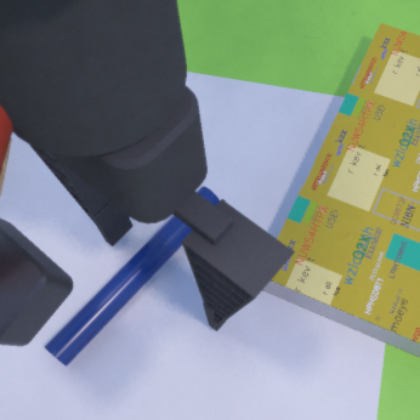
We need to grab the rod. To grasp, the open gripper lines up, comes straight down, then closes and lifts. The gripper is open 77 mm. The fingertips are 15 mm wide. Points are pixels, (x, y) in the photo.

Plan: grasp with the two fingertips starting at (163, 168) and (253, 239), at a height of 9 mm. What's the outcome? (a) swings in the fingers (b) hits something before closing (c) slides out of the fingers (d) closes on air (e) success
e
